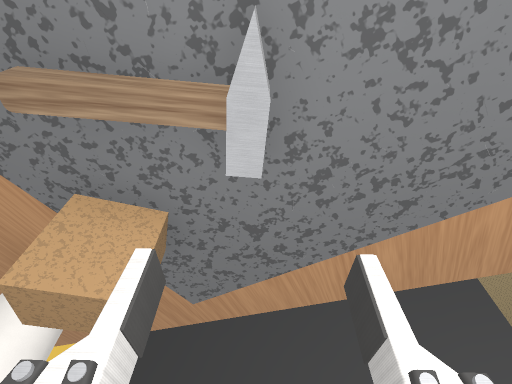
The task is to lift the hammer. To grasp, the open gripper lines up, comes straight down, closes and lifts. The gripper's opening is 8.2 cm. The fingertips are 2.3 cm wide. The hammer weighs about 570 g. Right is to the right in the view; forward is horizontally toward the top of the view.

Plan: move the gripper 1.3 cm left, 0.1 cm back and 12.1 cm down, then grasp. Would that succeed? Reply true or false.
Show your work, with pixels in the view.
Open fingertips: (190, 137) and (294, 140)
Their height above the table: 0.7 cm
Way in: clear.
The fingers overlap it by 2.1 cm from their tips.
Width at the pads: 2.9 cm
Once gripped, the pads press on it head-on.
Weight: about 570 g
Center of mass: (237, 115), 2.4 cm horizontally from the middle of where it's gripped
The pads can hold that.
Answer: true
